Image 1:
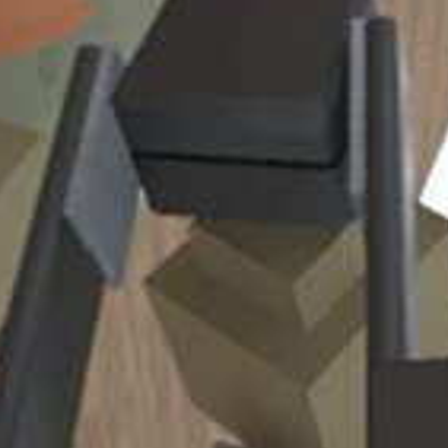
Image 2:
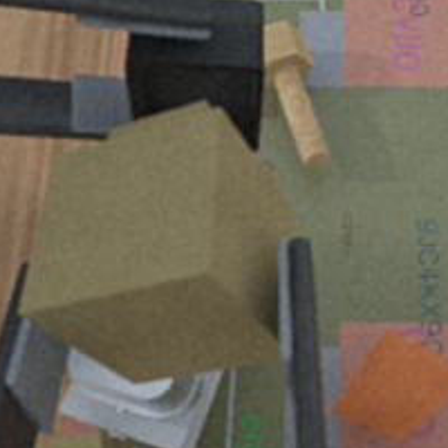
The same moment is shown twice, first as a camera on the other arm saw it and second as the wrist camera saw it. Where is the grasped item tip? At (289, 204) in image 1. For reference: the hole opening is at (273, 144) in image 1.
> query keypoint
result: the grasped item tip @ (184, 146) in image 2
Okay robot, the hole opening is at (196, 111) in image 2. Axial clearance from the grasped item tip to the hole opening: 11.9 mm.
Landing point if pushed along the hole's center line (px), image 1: (277, 154)
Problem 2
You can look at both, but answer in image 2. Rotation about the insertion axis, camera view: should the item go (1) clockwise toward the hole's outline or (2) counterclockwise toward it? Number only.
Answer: 1
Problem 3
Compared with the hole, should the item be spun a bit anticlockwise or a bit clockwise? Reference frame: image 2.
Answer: clockwise
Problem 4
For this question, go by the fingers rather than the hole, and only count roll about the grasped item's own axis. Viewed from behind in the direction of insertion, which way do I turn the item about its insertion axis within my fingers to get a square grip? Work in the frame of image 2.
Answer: Clockwise
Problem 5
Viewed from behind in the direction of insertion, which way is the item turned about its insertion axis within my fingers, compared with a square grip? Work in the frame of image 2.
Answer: Anticlockwise
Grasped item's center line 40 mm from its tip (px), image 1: (327, 350)
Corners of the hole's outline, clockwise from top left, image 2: (131, 66), (257, 72), (252, 149), (142, 145)
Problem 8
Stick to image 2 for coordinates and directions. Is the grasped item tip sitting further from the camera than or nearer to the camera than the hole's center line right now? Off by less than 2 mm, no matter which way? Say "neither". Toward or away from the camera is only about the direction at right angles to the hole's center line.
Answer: neither
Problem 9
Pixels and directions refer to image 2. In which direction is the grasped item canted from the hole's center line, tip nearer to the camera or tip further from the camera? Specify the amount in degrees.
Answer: Further, 2°
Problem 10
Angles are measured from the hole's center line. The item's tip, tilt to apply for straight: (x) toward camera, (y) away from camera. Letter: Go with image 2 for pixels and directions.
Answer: x
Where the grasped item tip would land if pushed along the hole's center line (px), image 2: (187, 107)
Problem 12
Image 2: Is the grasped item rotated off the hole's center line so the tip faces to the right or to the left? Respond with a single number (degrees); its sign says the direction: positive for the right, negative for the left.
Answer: 2
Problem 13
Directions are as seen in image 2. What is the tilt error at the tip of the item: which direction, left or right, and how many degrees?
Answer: Right, 2°
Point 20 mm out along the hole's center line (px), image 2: (193, 177)
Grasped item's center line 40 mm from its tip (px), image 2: (169, 298)
